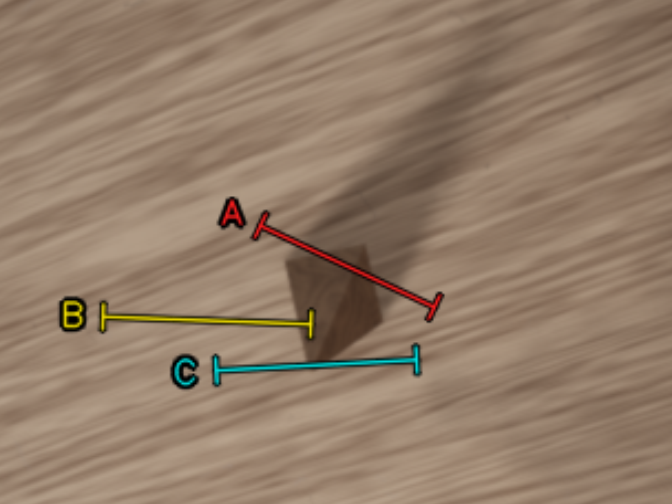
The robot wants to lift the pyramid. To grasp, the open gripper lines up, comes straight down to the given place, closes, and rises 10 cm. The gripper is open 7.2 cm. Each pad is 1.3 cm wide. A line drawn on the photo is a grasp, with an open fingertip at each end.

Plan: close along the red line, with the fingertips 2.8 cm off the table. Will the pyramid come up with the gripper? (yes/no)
no
